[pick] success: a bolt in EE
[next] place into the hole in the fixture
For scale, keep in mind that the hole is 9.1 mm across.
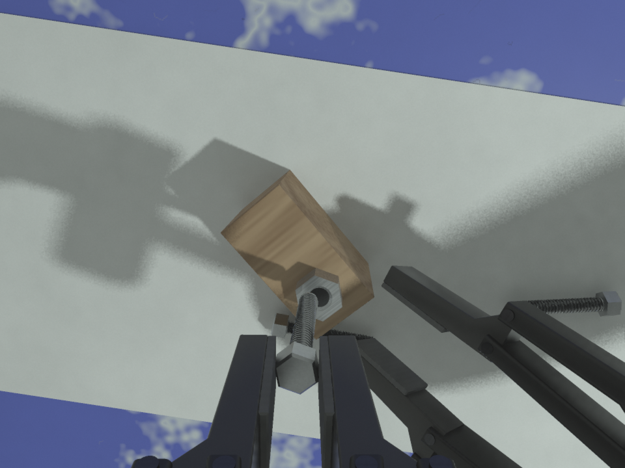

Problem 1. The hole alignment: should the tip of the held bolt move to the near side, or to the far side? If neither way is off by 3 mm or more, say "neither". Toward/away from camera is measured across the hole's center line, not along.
neither

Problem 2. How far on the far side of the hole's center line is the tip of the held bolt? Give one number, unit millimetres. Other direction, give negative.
-2.1

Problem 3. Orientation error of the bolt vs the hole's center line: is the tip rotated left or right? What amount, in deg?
0°
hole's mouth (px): (318, 298)
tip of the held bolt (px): (308, 300)
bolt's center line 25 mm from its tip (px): (304, 327)
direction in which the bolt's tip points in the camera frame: [0.05, -0.26, 0.97]
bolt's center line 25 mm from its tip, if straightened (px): (304, 327)
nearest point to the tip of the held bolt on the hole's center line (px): (318, 306)
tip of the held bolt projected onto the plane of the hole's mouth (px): (309, 293)
